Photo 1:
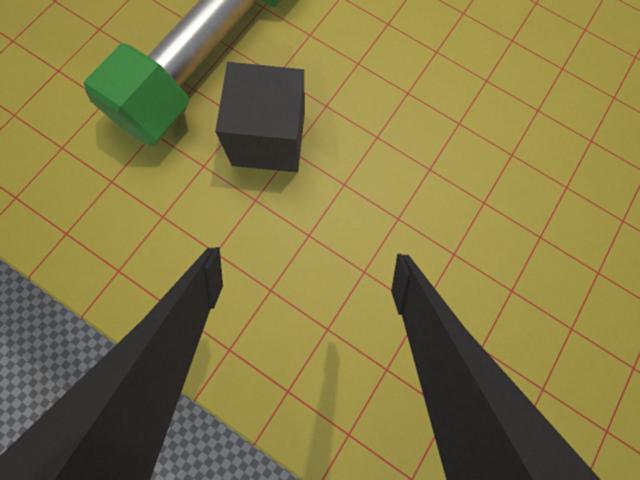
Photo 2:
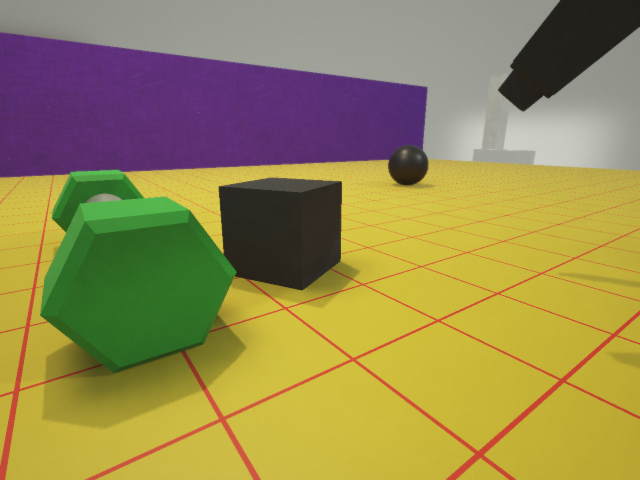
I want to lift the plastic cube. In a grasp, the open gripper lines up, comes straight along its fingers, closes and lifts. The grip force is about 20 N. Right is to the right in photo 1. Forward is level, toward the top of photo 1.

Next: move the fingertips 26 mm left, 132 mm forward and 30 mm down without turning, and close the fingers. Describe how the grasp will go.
The fingers miss it, and close on air.
